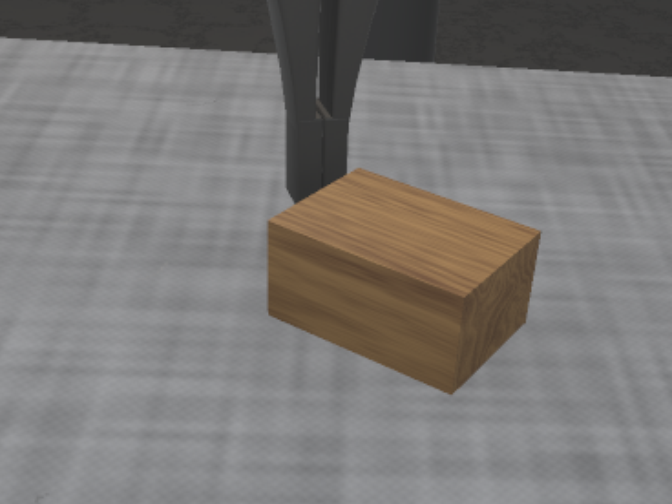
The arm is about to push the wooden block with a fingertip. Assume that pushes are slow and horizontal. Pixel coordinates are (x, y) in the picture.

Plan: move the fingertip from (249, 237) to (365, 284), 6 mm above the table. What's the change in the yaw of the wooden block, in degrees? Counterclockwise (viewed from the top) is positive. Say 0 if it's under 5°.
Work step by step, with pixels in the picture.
In the picture, it goes mostly right.
The center of mass is at (402, 273). Projected to the push's height, it's at (400, 298).
The push's line passes through the center of mass.
Pushing right, through the center of mass, slides it with almost no turn.
Answer: 0
